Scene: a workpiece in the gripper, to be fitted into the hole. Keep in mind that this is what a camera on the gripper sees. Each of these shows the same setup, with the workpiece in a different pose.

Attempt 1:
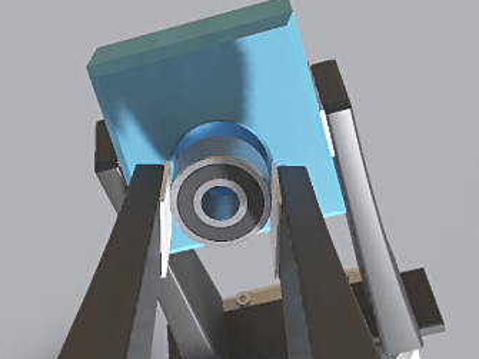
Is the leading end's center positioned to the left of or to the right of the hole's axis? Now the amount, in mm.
0.0 mm
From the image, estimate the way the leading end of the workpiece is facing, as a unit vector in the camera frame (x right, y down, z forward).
[0.05, -0.28, 0.96]

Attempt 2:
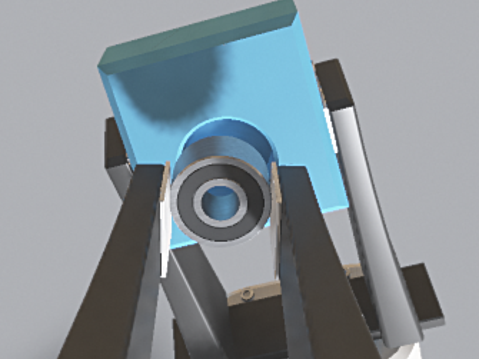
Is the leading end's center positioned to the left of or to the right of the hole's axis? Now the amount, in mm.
1.5 mm left
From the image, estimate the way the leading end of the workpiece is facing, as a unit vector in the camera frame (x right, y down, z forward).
[0.05, -0.28, 0.96]

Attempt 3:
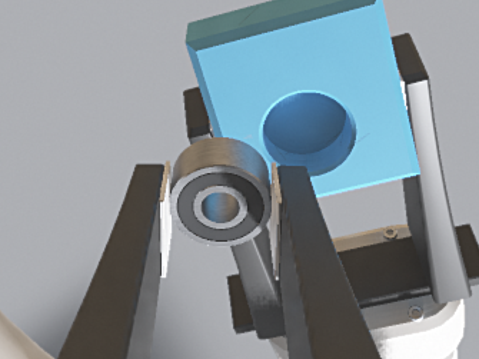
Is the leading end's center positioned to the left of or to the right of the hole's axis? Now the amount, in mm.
19.8 mm left
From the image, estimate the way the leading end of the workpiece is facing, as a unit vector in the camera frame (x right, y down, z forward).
[0.05, -0.44, 0.90]

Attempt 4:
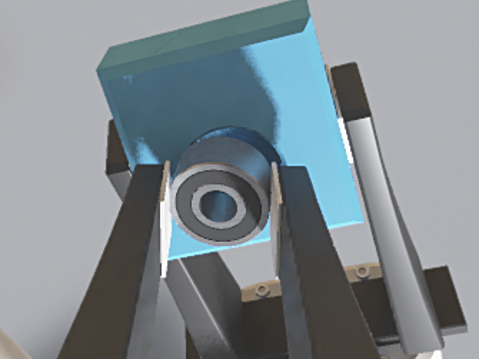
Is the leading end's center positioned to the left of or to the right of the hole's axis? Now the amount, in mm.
1.8 mm left
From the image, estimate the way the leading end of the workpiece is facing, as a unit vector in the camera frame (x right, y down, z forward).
[0.17, -0.40, 0.90]
